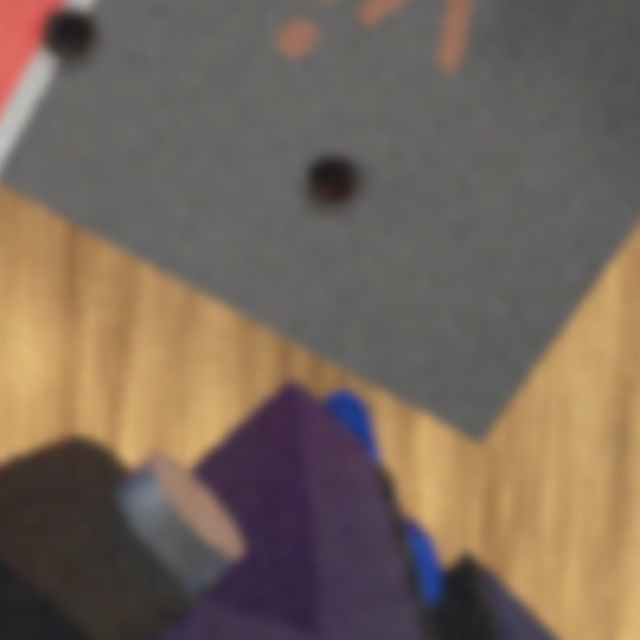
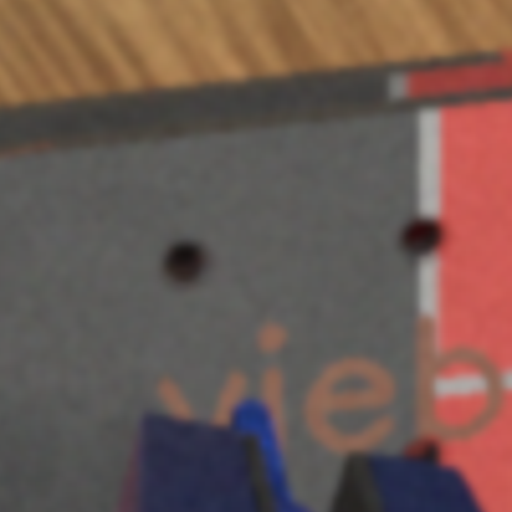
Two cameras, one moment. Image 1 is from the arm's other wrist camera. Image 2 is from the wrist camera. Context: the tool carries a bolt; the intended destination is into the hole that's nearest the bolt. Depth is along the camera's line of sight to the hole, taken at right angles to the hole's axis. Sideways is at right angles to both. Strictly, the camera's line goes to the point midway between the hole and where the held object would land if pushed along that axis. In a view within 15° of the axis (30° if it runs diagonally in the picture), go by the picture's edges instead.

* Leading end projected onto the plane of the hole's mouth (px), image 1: (320, 188)
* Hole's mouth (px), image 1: (331, 184)

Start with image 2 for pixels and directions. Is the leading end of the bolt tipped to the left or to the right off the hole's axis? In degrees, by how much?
Hard to tell from this view: somewhere between 9° left and 50° right. A closer look or another angle would help.

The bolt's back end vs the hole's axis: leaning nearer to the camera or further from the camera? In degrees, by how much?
Can't tell exactly from this view: probably between 8° nearer and 52° further. I'd look again from closer, or from another side.
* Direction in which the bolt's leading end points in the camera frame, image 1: [0.03, -0.52, 0.85]
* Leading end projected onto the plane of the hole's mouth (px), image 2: (190, 257)
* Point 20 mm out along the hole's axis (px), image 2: (213, 345)
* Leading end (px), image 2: (250, 418)
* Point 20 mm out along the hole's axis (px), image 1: (343, 296)
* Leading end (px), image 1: (341, 413)
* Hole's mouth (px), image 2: (185, 265)
